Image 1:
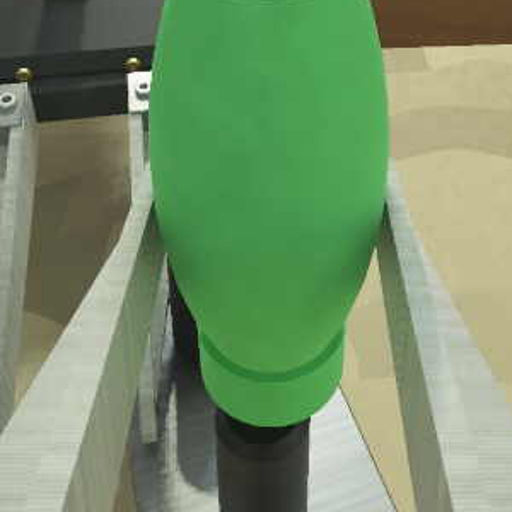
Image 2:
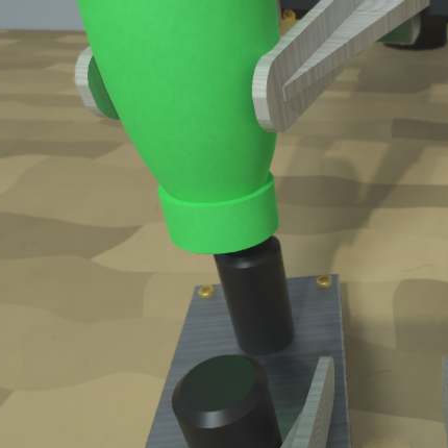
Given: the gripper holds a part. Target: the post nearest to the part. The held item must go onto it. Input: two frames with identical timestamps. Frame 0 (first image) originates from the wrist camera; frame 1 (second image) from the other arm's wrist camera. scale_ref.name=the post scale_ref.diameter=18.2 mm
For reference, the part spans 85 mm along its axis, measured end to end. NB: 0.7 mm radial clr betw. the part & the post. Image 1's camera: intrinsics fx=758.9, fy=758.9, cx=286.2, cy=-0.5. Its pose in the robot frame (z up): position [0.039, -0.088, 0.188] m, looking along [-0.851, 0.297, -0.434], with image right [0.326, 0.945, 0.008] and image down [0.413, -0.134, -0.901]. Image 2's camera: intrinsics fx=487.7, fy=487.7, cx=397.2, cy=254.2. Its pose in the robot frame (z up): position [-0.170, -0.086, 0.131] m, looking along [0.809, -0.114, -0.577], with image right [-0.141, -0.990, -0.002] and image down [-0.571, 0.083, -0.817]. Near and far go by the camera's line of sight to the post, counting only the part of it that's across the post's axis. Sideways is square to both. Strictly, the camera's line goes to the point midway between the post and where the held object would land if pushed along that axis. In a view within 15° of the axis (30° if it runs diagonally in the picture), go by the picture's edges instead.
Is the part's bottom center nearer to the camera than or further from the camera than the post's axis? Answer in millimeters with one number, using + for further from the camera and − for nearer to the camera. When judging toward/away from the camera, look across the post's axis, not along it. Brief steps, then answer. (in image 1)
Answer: Image 1: bottom at (272, 358), post at (262, 409)
Image 2: bottom at (226, 227), post at (246, 242)
Let g be the gap along the axis, d the offset away from image 1's camera, and s the offset to the right in image 1
s ≈ 1.9 mm
In image 1 it looks 8.5 mm out along the axis: 0.59 g + 0.81 d - 0.01 s = 8.5
In image 2 it looks 4.9 mm out along the axis: 0.85 g - 0.46 d + 0.27 s = 4.9
Solving: g = 7.8 mm, d = 4.8 mm
=> 4.8

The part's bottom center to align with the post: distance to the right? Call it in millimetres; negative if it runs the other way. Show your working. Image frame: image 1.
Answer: Bottom at (272, 358), post at (262, 409)
Gap along the axis ≈ 7.8 mm
Pushed straight on, it lands at (272, 386)
Its miss has a component of 9.9 px to the right
Scale that way ≈ 5.2 px/mm
Offset = 9.9 / 5.2 = 1.9 mm
=> -1.9

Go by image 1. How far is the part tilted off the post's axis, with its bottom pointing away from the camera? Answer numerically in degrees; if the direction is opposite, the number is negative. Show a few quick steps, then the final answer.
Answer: Bottom at (272, 358)
50 mm back along its center line: (269, 156)
If it were straight, that would be at (272, 143)
The difference has a component of 11.7 px nearer to the camera
At about 3.81 px/mm, that's 11.7 / 3.81 = 3.1 mm
Its upper end leans asin(3.1 / 50) = 4° that way, so its bottom points further from the camera
=> 4
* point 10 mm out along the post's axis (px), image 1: (262, 372)
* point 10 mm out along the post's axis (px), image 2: (239, 211)
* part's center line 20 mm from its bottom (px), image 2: (212, 154)
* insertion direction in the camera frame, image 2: [0.00, 0.82, 0.58]
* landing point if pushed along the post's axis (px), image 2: (232, 252)

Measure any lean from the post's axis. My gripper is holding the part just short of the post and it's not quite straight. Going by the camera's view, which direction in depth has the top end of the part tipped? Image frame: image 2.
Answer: Away from the camera

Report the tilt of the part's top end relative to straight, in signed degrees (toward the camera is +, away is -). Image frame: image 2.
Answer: -3°
